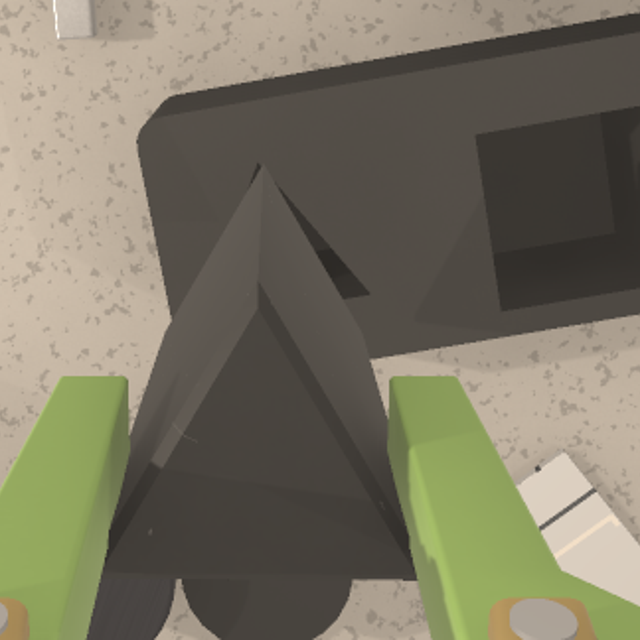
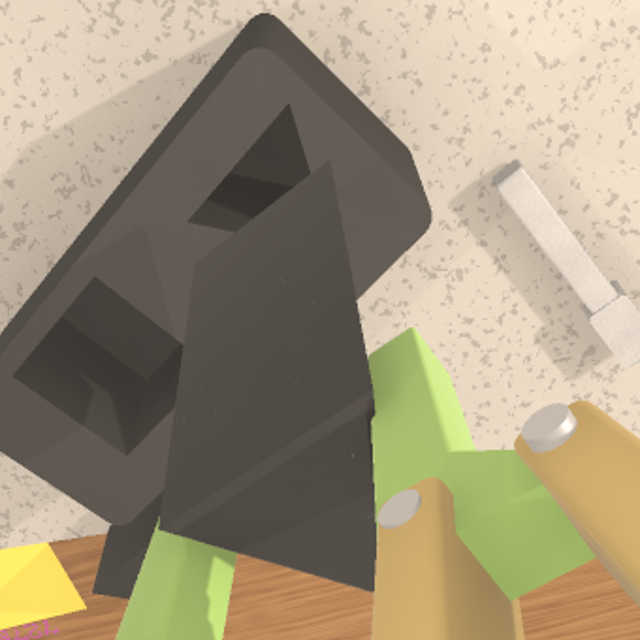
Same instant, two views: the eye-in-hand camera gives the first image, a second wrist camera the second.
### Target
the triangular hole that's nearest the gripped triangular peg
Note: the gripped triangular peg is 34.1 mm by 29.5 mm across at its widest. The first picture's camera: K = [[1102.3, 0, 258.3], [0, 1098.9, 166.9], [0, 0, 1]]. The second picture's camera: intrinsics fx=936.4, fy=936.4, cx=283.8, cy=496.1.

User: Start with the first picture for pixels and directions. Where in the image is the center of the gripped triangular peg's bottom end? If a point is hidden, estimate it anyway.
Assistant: (263, 275)

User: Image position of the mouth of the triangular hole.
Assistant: (275, 261)

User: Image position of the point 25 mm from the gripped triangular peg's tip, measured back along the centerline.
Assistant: (262, 313)

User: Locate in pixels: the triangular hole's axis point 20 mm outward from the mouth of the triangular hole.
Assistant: (277, 288)

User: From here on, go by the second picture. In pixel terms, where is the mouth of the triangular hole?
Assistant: (270, 195)

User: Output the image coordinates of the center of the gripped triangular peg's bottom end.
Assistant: (290, 248)

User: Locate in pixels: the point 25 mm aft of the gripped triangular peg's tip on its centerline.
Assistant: (294, 302)

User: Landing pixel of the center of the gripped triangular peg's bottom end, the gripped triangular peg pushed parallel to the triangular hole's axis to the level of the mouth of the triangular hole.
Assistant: (290, 204)

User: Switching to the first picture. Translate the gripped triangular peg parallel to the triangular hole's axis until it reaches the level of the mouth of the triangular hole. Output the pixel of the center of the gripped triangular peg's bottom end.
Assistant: (263, 239)

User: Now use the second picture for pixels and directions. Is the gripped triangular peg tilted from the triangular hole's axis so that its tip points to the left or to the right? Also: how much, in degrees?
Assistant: 1.7° left

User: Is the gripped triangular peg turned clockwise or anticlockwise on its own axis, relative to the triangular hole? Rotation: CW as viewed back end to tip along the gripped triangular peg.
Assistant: Clockwise

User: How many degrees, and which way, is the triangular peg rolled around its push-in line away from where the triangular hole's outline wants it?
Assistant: 10.1° clockwise.

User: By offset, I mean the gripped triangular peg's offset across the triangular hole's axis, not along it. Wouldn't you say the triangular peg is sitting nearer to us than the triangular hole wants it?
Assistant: No

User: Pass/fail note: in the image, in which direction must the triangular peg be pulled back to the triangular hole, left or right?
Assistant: Left

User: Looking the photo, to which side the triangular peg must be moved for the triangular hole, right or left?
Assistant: Left

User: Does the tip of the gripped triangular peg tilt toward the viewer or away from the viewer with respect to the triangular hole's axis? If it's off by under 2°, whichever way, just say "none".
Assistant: none

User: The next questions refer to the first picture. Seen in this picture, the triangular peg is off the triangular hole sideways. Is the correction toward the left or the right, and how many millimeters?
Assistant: Toward the right, 2 mm

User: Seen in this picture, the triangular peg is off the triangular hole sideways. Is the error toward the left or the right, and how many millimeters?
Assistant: Toward the left, 2 mm
